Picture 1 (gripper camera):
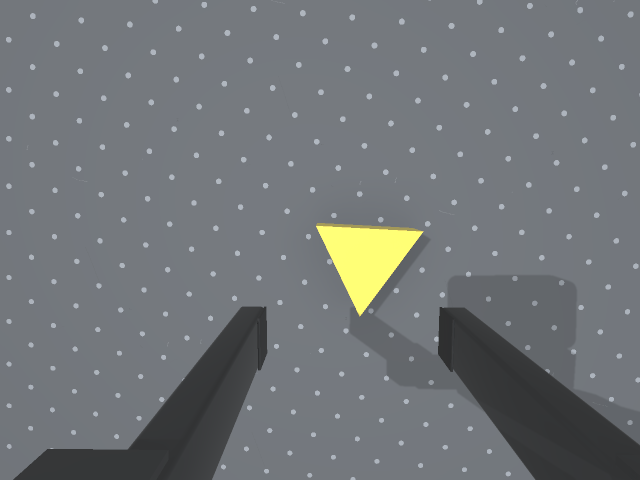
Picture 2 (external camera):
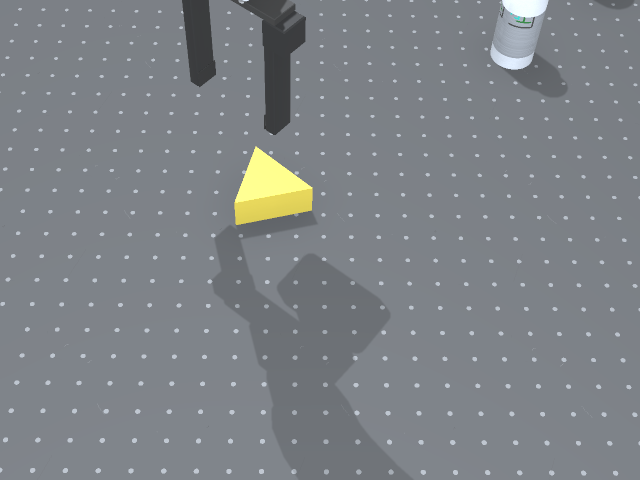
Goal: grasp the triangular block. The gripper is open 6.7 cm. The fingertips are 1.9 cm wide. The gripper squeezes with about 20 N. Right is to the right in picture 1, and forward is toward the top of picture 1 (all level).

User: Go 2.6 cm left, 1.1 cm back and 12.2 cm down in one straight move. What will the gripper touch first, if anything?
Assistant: The triangular block
